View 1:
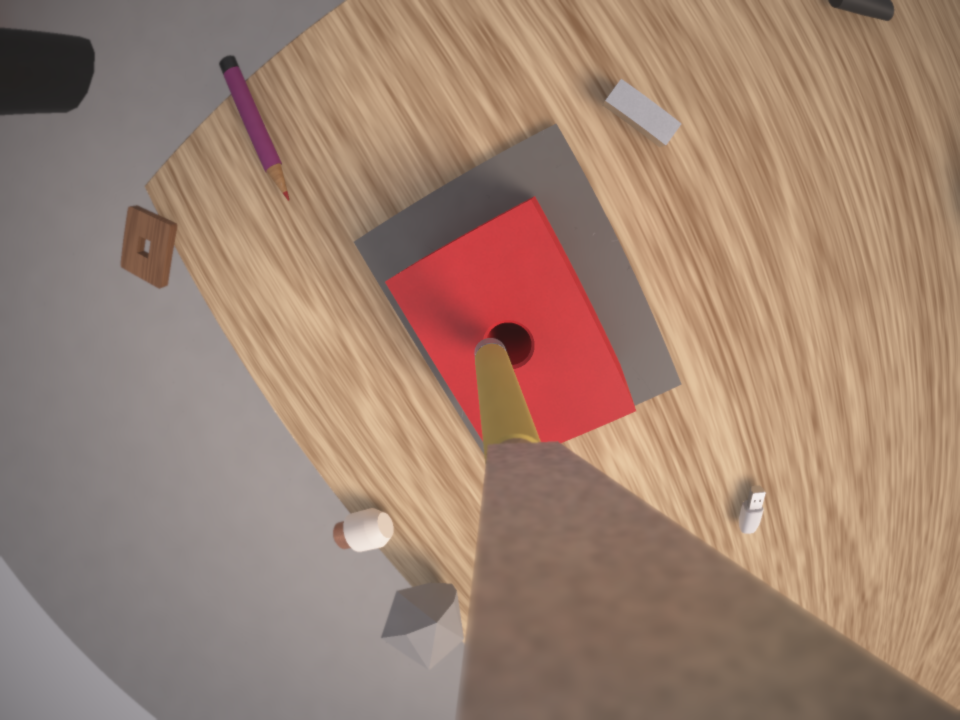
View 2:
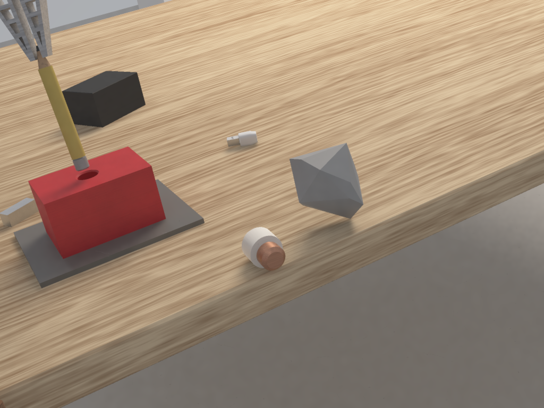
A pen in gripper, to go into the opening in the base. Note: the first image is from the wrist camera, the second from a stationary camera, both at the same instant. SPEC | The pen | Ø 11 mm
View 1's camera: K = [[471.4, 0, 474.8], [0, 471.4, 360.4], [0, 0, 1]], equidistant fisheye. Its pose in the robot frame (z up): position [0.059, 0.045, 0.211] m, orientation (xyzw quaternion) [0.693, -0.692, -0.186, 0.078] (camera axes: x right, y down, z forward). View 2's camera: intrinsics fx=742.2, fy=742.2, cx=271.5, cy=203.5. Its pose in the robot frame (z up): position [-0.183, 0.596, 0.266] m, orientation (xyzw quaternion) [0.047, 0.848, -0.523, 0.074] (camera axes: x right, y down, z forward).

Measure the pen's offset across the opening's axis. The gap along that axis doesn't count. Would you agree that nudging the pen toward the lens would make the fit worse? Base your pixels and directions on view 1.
No
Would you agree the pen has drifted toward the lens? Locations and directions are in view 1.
No
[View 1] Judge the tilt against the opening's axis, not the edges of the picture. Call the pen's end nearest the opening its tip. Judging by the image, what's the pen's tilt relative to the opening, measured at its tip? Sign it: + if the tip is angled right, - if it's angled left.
-8.0°
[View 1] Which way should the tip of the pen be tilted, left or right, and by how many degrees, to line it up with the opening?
Right, 8.0 degrees
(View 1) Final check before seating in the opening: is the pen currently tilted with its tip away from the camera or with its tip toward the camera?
It is tilted with its tip 9.3° away from the camera.
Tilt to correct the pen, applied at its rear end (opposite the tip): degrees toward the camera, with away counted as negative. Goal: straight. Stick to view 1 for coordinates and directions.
-9.3°
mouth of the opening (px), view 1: (508, 345)
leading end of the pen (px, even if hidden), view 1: (489, 352)
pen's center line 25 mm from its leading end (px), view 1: (494, 373)
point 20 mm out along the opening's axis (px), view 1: (503, 366)
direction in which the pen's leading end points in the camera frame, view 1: [-0.03, -0.26, 0.97]
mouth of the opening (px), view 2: (87, 174)
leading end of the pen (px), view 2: (83, 169)
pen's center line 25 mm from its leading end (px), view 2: (71, 138)
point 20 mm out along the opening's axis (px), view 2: (79, 151)
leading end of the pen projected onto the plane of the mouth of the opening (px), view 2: (86, 177)
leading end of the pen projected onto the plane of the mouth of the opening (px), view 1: (492, 345)
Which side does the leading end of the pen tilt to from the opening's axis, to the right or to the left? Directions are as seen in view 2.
right
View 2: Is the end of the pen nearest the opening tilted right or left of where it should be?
right
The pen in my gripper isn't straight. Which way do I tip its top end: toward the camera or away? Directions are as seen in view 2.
Toward the camera.
